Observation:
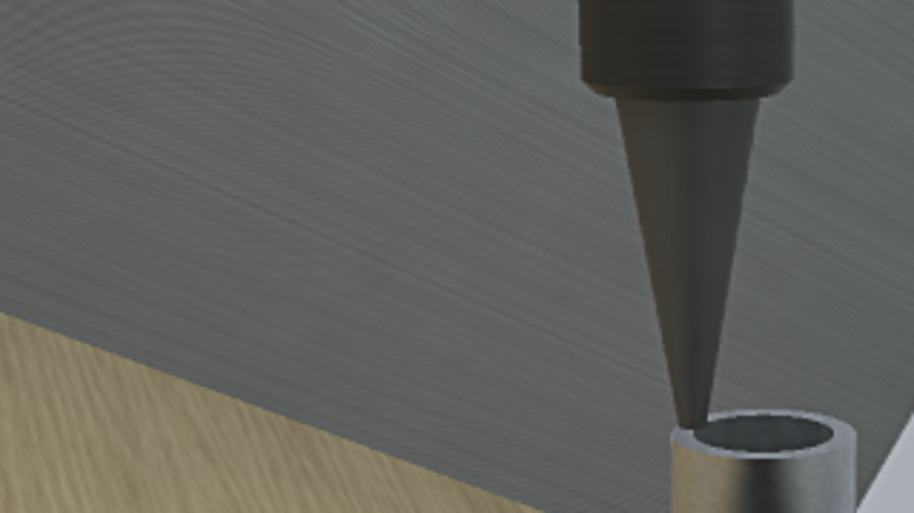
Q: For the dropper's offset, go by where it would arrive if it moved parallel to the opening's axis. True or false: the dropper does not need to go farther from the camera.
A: False
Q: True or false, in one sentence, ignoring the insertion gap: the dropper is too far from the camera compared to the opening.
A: False, it is not too far from the camera.
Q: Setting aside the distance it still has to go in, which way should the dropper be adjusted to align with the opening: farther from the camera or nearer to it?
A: Farther
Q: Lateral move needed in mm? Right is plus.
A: 6.0 mm
